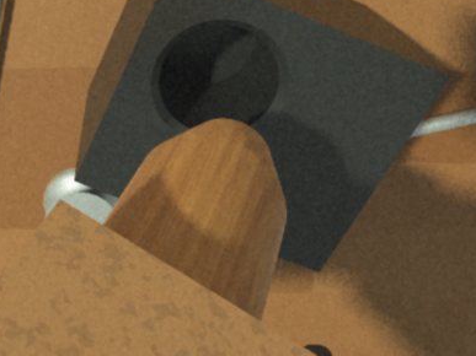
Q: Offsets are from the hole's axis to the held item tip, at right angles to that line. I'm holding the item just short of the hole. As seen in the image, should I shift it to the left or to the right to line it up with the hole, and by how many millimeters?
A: To the right, 2.5 mm

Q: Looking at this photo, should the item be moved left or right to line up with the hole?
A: It should be moved right.

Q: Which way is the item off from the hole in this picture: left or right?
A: left

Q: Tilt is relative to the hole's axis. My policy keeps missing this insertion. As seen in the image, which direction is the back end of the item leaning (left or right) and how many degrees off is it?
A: Left, 20 degrees

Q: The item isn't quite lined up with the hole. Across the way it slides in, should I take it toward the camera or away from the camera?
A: toward

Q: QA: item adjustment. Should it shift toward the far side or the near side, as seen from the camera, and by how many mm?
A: Near side, 3.6 mm

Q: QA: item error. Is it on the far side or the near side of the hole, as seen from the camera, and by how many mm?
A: Far side, 3.6 mm
